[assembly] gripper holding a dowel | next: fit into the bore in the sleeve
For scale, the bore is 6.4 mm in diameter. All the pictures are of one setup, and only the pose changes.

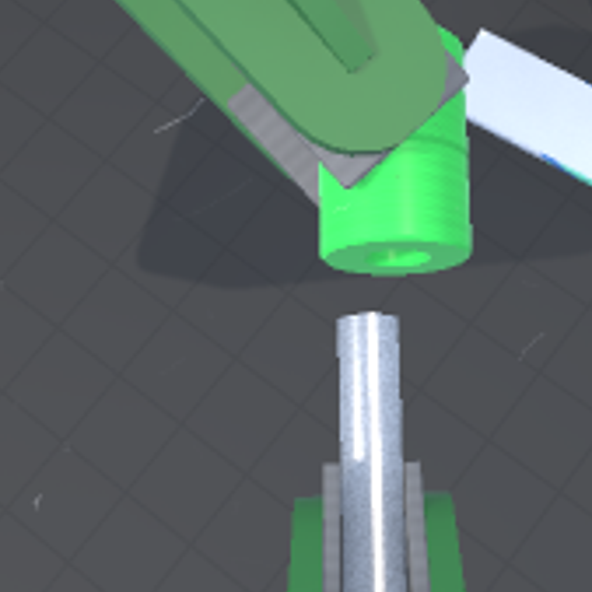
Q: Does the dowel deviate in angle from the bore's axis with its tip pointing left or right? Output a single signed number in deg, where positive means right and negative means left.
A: 0
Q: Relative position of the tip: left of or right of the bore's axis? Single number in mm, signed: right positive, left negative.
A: -3
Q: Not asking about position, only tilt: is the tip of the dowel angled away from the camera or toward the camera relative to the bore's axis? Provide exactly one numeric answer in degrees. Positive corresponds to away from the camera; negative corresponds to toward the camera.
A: +1
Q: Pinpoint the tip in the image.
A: x=367, y=319
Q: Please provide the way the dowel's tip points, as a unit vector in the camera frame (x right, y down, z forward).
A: [-0.04, -0.99, 0.16]
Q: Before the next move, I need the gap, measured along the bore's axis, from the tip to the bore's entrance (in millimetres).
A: 7 mm

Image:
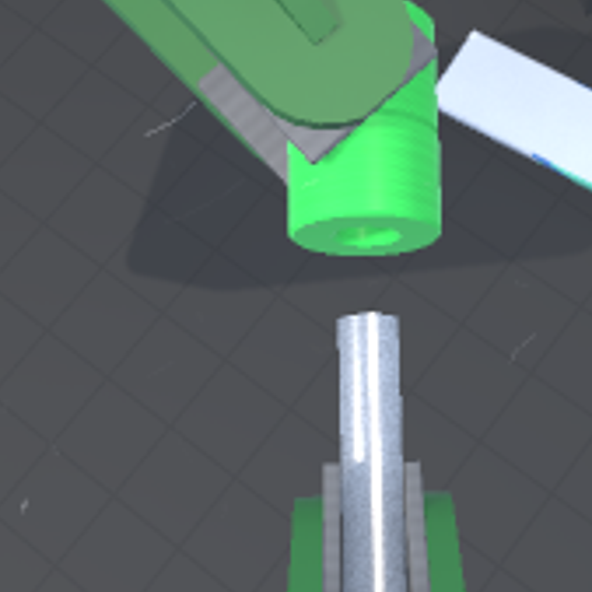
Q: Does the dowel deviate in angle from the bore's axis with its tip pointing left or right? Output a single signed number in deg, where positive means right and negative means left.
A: 0
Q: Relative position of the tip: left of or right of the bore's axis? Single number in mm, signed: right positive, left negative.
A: 0
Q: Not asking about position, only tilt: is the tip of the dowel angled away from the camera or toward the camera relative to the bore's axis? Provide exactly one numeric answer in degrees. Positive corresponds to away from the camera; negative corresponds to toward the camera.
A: 0
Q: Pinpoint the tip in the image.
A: x=368, y=320
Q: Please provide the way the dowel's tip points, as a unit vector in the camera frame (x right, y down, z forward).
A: [-0.03, -0.99, 0.17]
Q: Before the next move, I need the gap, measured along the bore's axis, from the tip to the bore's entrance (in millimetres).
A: 9 mm

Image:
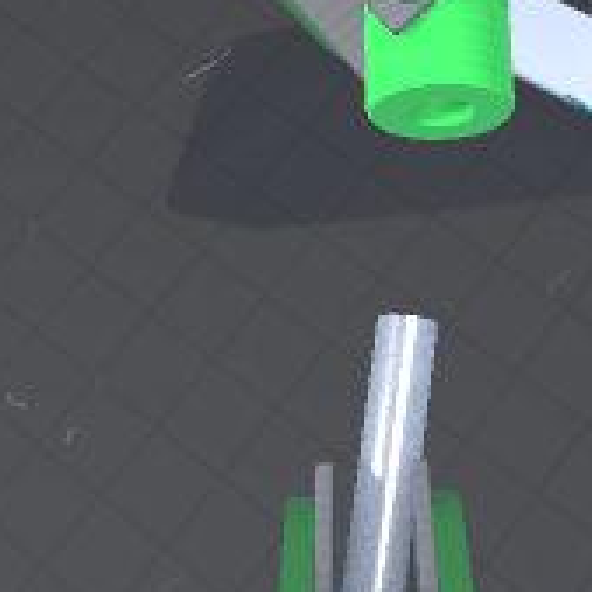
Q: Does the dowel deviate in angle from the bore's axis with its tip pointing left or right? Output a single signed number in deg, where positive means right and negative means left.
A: +9
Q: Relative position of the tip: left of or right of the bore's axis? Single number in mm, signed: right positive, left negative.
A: -4
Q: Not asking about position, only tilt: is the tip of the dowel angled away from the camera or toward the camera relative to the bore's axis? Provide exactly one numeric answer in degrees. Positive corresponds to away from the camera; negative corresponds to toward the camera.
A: -1
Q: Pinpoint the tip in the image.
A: x=407, y=320
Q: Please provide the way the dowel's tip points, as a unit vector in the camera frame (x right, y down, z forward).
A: [0.12, -0.98, 0.15]
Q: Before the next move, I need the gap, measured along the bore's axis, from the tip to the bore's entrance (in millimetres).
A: 23 mm

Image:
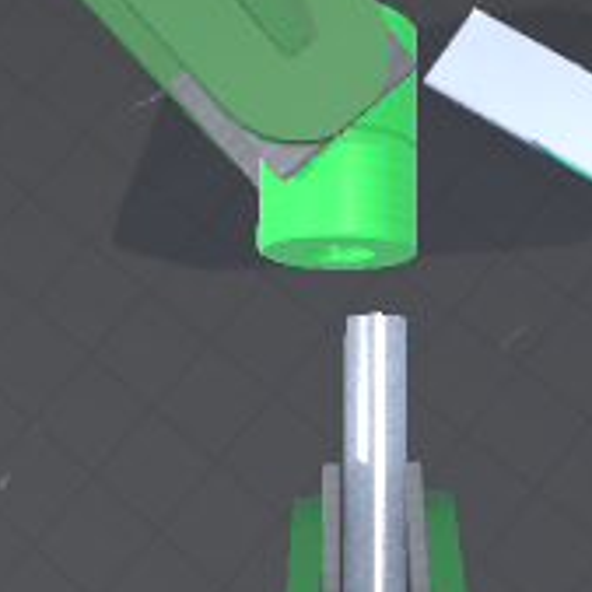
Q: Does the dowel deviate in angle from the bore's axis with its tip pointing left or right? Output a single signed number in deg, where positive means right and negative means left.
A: 0
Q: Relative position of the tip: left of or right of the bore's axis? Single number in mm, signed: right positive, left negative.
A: +4
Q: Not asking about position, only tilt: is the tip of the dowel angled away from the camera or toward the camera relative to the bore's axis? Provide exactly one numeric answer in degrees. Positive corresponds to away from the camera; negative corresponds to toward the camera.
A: 0
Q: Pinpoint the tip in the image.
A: x=376, y=319
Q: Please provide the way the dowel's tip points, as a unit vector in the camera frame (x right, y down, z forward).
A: [0.00, -0.99, 0.13]
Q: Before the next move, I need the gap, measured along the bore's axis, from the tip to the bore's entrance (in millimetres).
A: 6 mm

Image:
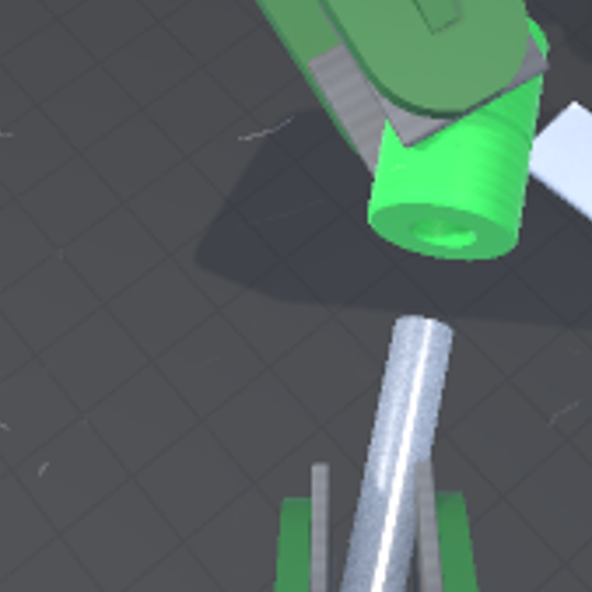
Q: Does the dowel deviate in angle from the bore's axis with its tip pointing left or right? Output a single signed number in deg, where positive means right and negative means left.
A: +1
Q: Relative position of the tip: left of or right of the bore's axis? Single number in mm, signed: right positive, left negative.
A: 0
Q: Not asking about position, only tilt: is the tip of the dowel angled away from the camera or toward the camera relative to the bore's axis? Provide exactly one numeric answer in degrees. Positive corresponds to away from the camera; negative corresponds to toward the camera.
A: +2
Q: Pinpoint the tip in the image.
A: x=424, y=327
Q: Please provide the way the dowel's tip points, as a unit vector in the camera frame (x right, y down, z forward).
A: [0.18, -0.94, 0.28]
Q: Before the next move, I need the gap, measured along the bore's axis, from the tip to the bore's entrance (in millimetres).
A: 10 mm

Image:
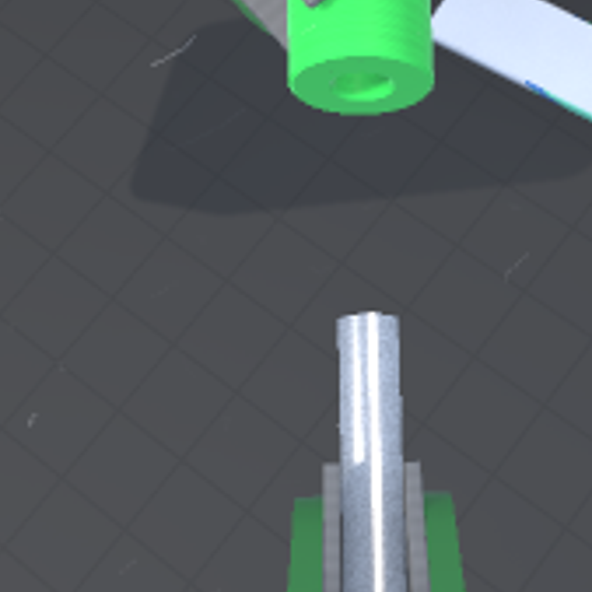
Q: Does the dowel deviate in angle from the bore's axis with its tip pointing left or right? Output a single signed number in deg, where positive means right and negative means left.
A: 0
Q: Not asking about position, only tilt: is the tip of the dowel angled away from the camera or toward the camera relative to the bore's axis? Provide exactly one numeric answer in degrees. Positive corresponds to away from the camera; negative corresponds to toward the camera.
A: 0
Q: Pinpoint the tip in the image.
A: x=368, y=320
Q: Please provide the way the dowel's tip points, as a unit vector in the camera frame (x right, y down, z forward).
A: [-0.03, -0.99, 0.17]
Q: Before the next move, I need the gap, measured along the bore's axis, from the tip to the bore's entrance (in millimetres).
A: 27 mm

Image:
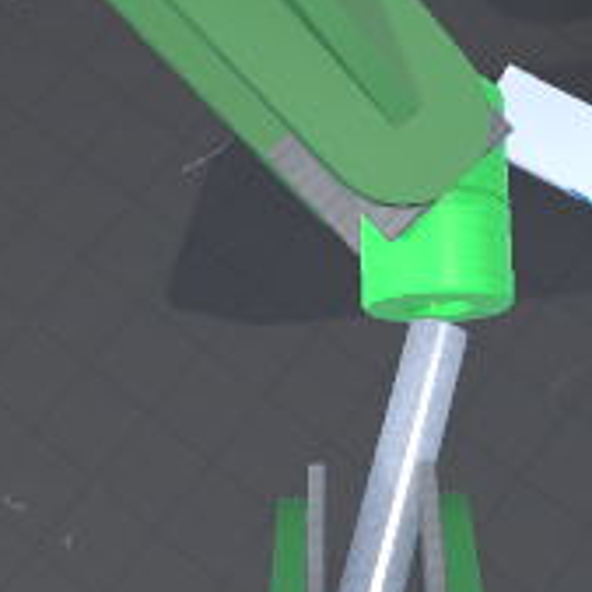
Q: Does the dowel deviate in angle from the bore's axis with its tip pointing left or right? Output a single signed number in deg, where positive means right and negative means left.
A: +16
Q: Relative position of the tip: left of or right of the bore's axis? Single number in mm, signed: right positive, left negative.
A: 0
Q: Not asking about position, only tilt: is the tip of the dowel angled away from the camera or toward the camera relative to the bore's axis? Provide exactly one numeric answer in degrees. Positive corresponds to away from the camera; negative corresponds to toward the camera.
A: +7
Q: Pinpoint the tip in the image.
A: x=439, y=329
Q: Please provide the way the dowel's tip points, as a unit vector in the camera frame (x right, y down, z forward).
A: [0.24, -0.93, 0.28]
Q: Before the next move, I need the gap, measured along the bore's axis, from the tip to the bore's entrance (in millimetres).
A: 2 mm

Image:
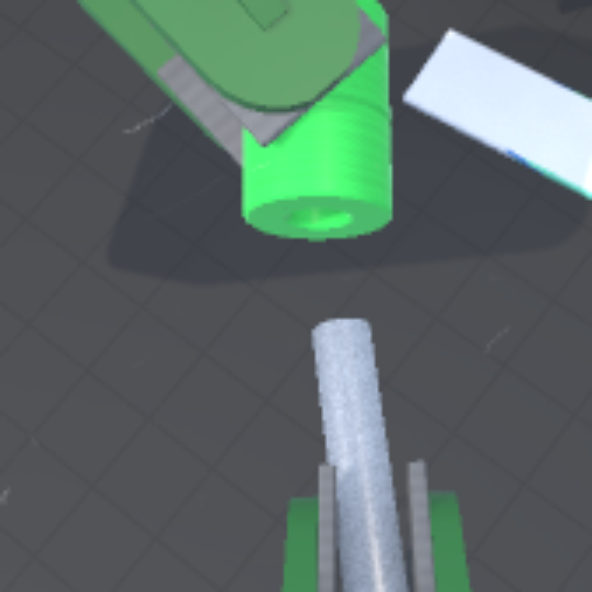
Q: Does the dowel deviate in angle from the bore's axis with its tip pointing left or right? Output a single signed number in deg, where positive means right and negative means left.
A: -6
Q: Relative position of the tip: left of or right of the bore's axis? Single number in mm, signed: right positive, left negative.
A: +2
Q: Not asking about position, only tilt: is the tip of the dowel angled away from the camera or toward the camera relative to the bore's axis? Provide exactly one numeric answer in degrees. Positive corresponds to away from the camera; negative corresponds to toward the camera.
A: +11
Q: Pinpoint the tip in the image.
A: x=341, y=329
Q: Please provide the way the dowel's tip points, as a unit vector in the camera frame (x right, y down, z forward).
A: [-0.15, -0.93, 0.35]
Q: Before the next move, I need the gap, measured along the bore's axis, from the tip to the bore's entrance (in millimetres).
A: 12 mm
